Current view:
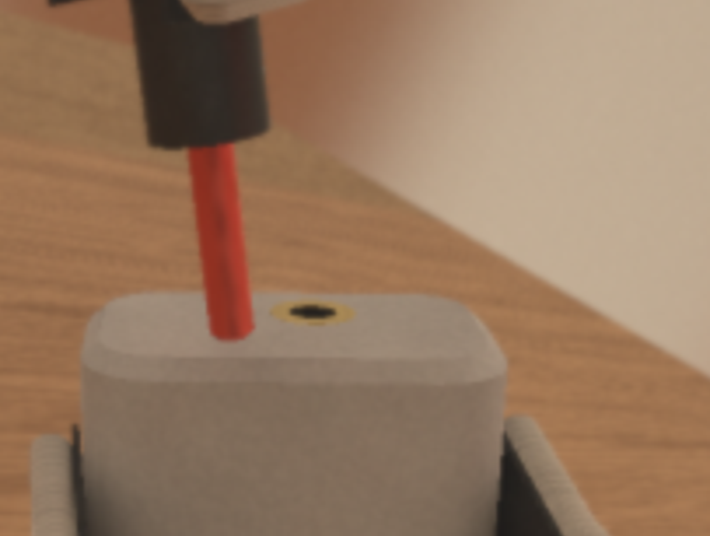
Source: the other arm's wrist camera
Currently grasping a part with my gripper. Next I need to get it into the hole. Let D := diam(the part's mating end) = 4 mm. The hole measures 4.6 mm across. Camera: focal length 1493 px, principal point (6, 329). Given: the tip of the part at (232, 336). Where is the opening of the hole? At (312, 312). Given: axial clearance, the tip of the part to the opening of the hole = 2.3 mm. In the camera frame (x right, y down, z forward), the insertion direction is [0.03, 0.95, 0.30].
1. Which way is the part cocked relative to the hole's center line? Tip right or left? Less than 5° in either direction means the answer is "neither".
right

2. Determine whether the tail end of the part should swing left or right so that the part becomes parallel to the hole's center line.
right

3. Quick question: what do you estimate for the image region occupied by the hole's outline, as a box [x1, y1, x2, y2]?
[288, 305, 336, 319]

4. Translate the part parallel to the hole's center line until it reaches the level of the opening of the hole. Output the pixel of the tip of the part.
(232, 361)

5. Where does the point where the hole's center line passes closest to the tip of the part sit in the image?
(313, 289)

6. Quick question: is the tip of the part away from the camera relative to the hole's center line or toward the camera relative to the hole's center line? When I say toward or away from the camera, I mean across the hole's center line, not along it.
toward

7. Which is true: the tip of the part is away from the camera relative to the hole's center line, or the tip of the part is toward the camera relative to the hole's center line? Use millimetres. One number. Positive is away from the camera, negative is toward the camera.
-15.6

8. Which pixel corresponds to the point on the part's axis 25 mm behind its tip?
(198, 53)

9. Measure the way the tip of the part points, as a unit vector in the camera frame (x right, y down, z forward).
[0.16, 0.95, 0.28]

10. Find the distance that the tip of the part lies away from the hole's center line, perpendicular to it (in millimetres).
17.2 mm
